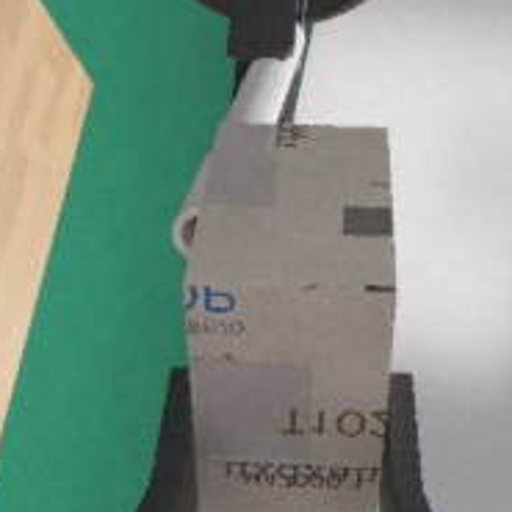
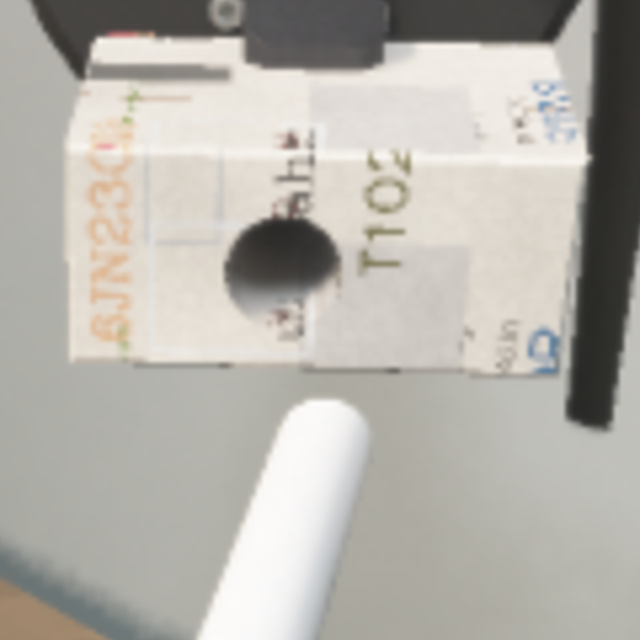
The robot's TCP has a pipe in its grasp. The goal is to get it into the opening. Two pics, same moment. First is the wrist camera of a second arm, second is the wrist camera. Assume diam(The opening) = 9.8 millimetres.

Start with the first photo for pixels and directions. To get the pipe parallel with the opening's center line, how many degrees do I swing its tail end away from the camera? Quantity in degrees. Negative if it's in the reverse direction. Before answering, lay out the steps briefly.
Tip at (202, 235)
50 mm back along its center line: (254, 111)
If it were straight, that would be at (237, 69)
The difference has a component of 37.0 px further from the camera
At about 5.52 px/mm, that's 37.0 / 5.52 = 6.7 mm
Its tail end leans asin(6.7 / 50) = 8° that way, so its tip points nearer to the camera
Answer: -8
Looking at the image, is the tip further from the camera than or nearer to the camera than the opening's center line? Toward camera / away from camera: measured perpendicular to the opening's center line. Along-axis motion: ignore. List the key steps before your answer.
The first photo: tip at (202, 235), opening at (294, 295)
The second photo: tip at (325, 444), opening at (283, 273)
Let g be the gap along the axis, d the offset away from the first photo's camera, and s the offset to the right in the first photo
s ≈ -12.6 mm
In the first photo it looks 6.8 mm out along the axis: 0.6 g - 0.8 d - 0.07 s = 6.8
In the second photo it looks 3.8 mm across the axis (right is positive): -0.99 d - 0.1 s = 3.8
Solving: g = 6.4 mm, d = -2.6 mm
Answer: nearer
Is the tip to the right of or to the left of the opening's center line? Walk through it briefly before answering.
Tip at (202, 235), opening at (294, 295)
Gap along the axis ≈ 6.6 mm
Pushed straight in, it lands at (196, 264)
Its miss has a component of 101.3 px to the left
Scale that way ≈ 8.06 px/mm
Offset = 101.3 / 8.06 = 12.6 mm
Answer: left
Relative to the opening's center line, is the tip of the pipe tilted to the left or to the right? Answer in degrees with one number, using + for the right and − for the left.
-4
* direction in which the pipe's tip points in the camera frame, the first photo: [-0.10, 0.52, -0.85]
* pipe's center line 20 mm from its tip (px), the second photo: (290, 546)
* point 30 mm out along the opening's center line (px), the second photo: (279, 434)
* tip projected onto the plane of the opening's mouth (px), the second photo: (324, 410)
